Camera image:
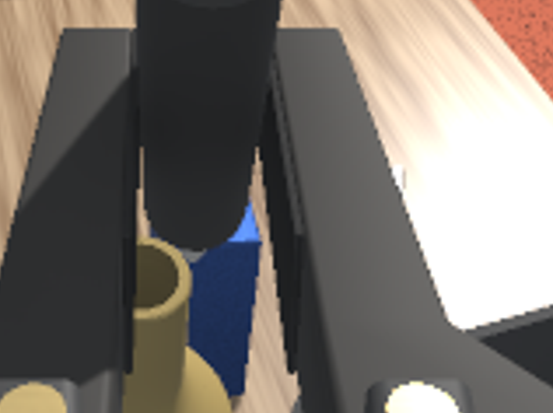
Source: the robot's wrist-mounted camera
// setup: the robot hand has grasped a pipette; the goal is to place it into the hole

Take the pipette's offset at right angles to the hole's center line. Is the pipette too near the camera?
Yes
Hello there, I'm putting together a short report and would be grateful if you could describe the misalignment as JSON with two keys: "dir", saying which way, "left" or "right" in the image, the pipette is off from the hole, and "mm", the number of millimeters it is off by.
{"dir": "right", "mm": 7}
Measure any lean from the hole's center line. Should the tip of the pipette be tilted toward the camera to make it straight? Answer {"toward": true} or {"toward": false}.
{"toward": true}
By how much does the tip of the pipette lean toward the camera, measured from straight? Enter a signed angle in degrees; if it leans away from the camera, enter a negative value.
-22°
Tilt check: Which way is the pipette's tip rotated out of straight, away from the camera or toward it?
The tip is rotated 22° away from the camera.
